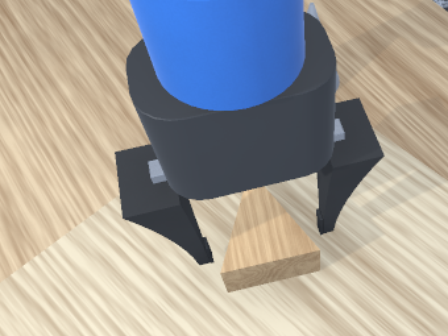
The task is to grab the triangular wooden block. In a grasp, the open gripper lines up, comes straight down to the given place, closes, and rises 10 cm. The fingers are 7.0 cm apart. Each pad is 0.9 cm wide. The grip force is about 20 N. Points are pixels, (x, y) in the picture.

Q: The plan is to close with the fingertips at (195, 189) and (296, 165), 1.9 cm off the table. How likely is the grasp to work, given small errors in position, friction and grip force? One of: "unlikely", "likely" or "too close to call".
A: too close to call
